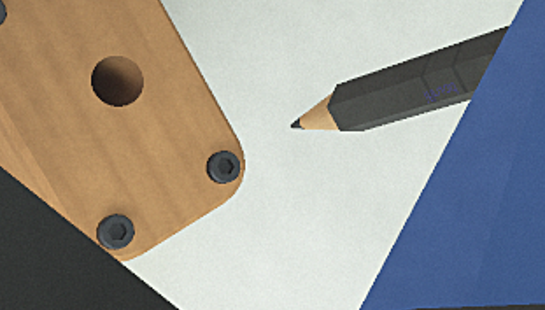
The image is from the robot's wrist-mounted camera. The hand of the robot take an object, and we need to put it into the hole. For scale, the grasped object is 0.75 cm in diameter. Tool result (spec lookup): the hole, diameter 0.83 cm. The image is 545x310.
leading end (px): [292, 126]
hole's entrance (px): [117, 81]
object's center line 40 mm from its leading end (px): [465, 71]
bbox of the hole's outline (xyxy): [91, 55, 143, 106]
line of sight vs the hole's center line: 22 degrees
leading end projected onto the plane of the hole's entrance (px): [202, 152]
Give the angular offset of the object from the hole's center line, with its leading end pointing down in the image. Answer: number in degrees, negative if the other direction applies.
0
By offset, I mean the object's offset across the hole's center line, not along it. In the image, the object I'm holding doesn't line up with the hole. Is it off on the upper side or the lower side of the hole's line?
lower
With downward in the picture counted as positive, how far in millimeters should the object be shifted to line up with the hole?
-15.6 mm
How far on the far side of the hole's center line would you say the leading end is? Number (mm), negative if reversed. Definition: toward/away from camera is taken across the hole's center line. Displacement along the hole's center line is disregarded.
8.8
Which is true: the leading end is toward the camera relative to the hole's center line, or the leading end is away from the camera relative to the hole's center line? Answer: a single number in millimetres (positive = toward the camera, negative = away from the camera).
-8.8
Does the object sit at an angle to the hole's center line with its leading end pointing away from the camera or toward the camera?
toward
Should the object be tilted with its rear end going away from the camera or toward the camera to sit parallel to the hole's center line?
toward
